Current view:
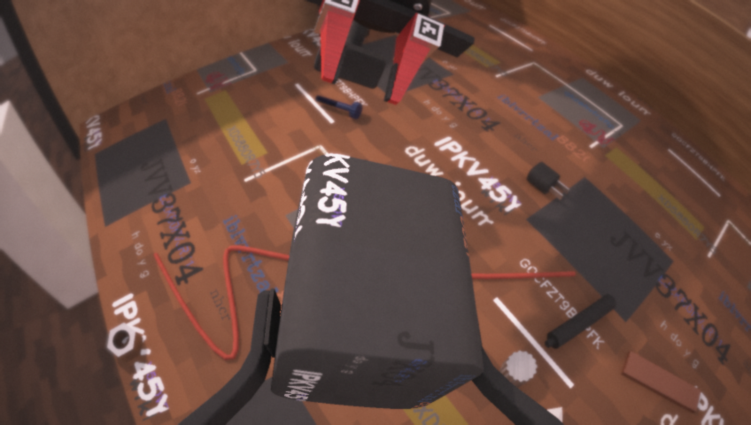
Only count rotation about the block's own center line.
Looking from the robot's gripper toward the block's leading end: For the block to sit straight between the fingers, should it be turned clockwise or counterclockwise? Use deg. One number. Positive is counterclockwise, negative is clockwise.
16
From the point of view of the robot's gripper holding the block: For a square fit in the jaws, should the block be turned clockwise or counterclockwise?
Counterclockwise
